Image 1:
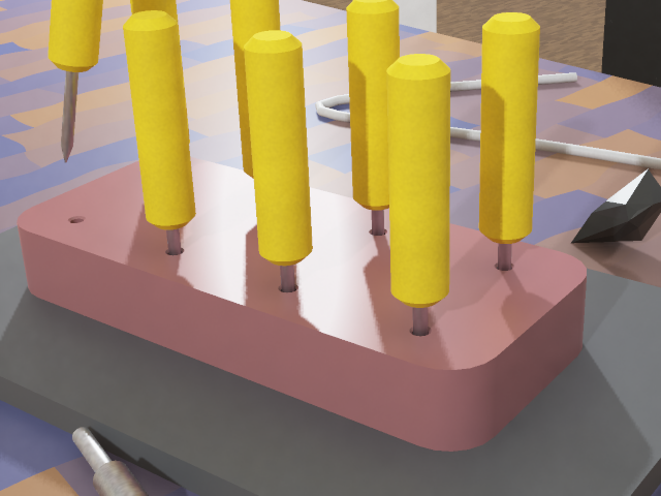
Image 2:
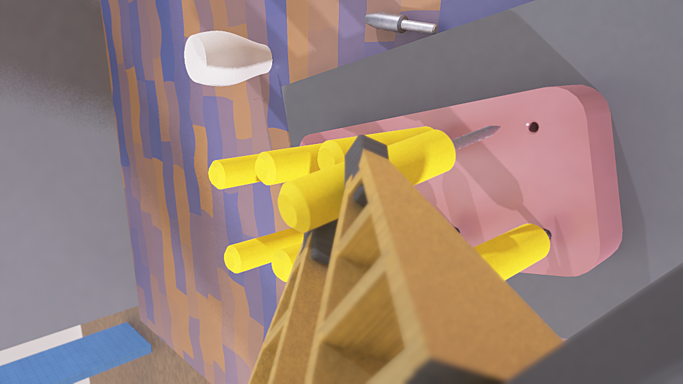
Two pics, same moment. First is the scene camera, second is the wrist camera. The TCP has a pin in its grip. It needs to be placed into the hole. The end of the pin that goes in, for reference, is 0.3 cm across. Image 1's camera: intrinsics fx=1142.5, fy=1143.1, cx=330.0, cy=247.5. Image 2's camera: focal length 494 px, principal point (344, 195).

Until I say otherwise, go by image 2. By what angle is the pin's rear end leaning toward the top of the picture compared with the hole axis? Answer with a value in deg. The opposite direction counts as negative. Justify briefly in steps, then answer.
Tip at (500, 126)
50 mm back along its center line: (370, 177)
If it were straight, that would be at (385, 146)
The difference has a component of 28.7 px toward the bottom of the picture
At about 4.29 px/mm, that's 28.7 / 4.29 = 6.7 mm
Its rear end leans asin(6.7 / 50) = 8° that way, so its tip points toward the top of the picture
Answer: -8
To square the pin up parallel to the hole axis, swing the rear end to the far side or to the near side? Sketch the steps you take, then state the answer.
Tip at (500, 126)
50 mm back along its center line: (370, 177)
If it were straight, that would be at (385, 146)
The difference has a component of 23.6 px to the far side
At about 3.1 px/mm, that's 23.6 / 3.1 = 7.6 mm
Its rear end leans asin(7.6 / 50) = 9° that way, so its tip points to the near side
Answer: near side
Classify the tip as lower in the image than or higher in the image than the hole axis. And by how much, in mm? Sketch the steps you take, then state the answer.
Tip at (500, 126), hole at (532, 127)
Gap along the axis ≈ 16.5 mm
Pushed straight in, it lands at (527, 122)
Its miss has a component of 6.3 px toward the top of the picture
Scale that way ≈ 3.19 px/mm
Offset = 6.3 / 3.19 = 2.0 mm
Answer: higher, 2.0 mm
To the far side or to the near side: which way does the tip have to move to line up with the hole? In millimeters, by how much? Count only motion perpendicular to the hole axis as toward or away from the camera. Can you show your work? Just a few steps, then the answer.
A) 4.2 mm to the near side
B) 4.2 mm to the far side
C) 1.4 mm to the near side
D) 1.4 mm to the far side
Image 2: tip at (500, 126), hole at (532, 127)
Image 1: tip at (65, 162), hole at (76, 219)
Let g be the gap along the axis, d the offset away from image 2's camera, and s the offset downward in image 2
s ≈ -2.0 mm
In image 2 it looks 8.6 mm out along the axis: 0.45 g + 0.89 d + 0.01 s = 8.6
In image 1 it looks 14.2 mm out along the axis: 0.92 g - 0.3 d + 0.25 s = 14.2
Solving: g = 16.4 mm, d = 1.4 mm
Answer: C
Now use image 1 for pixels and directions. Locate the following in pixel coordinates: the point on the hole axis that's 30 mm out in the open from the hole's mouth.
(59, 106)
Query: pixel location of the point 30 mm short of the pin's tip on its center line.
(74, 43)
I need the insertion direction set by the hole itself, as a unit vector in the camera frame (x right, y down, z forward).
[0.04, 0.90, 0.43]
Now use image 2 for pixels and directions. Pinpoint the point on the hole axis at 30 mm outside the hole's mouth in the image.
(480, 137)
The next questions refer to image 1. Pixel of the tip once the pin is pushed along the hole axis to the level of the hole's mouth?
(74, 223)
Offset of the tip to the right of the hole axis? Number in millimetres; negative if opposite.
-0.6
